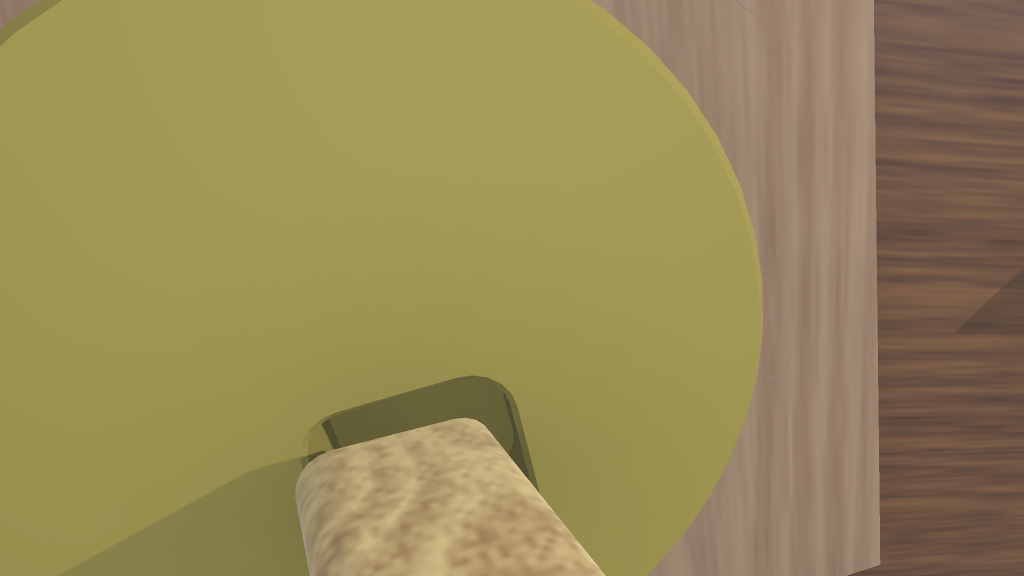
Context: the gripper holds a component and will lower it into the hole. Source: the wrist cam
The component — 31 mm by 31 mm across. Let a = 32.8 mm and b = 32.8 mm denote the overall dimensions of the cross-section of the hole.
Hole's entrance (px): [427, 484]
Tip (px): [406, 520]
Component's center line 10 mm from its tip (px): [423, 559]
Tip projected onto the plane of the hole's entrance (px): [405, 503]
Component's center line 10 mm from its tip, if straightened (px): [408, 566]
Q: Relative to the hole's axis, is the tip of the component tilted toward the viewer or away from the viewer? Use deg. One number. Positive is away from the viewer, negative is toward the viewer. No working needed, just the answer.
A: 3.7
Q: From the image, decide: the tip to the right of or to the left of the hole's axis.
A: Left
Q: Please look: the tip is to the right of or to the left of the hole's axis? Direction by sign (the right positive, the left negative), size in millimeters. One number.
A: -3.7
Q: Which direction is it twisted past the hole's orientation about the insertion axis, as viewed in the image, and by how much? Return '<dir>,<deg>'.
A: clockwise,10.3
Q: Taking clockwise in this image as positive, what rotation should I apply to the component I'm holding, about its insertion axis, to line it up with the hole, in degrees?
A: -10.3°
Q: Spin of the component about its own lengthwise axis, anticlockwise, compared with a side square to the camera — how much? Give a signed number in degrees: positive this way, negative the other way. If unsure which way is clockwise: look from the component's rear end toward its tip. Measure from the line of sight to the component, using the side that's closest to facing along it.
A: -13.5
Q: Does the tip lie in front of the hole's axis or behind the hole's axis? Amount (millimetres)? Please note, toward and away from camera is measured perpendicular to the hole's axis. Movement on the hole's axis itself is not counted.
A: 3.2 mm behind
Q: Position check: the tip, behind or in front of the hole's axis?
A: Behind
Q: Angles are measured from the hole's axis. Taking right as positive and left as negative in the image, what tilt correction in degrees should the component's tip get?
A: 13.1°
